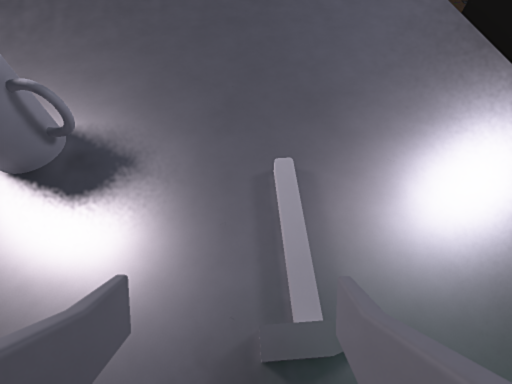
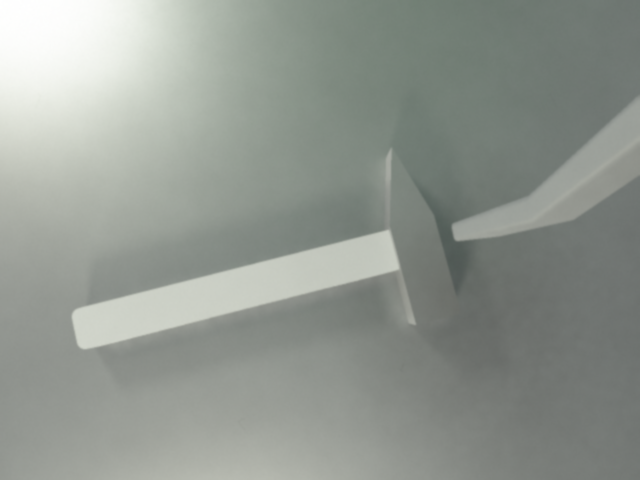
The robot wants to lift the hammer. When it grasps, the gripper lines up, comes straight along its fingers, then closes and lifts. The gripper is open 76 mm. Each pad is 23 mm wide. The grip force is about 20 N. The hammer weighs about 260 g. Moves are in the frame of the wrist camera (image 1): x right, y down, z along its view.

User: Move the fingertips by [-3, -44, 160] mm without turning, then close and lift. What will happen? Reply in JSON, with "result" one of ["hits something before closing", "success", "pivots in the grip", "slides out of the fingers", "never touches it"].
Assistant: {"result": "hits something before closing"}
